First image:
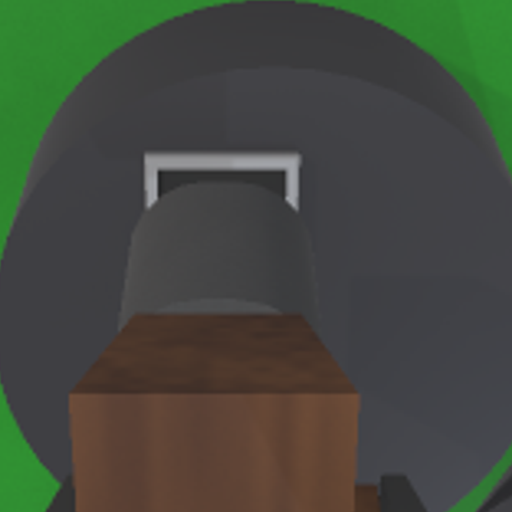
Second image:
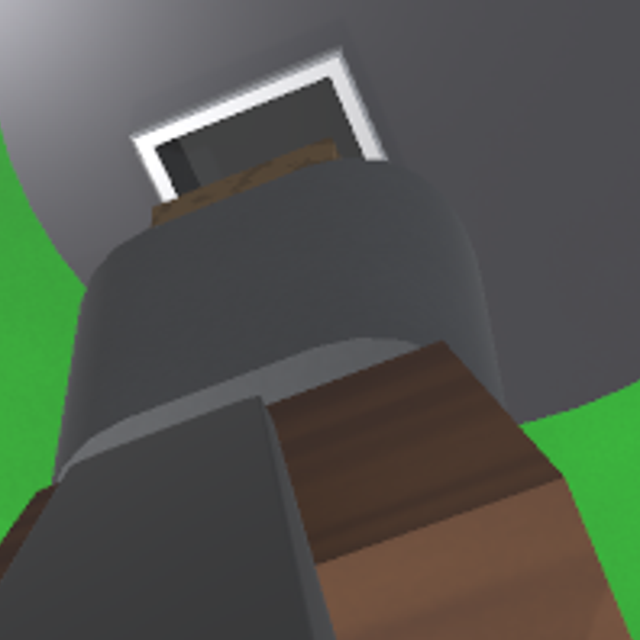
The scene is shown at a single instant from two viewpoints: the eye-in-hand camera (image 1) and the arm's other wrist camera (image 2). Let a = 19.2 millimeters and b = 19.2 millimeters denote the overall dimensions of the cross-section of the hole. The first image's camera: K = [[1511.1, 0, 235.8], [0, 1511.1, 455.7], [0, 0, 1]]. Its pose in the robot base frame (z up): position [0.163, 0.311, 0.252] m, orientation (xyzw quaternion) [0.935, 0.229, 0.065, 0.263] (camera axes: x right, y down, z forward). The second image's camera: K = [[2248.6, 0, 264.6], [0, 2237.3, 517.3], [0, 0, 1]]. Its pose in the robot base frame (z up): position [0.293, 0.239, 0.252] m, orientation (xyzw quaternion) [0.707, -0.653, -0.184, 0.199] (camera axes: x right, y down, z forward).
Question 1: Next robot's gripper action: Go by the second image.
It's lined up and straight, so guide it straight in.
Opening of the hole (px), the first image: (222, 229)
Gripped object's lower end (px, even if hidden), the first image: (222, 268)
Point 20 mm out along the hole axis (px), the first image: (221, 285)
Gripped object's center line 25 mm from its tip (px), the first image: (220, 348)
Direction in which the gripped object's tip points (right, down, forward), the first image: [0.00, -0.52, 0.85]
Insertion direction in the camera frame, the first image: [0.00, -0.52, 0.85]
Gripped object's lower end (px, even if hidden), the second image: (279, 249)
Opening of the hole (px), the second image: (278, 193)
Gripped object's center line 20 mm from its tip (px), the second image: (280, 342)
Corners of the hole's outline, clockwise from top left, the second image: (153, 146), (329, 75), (400, 238), (229, 304)
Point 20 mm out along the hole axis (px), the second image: (279, 277)
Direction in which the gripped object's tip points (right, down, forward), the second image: [0.00, -0.52, 0.85]
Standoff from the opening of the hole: 0.0140 m
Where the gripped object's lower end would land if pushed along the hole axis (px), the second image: (278, 192)
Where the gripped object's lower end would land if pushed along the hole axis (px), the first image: (223, 230)
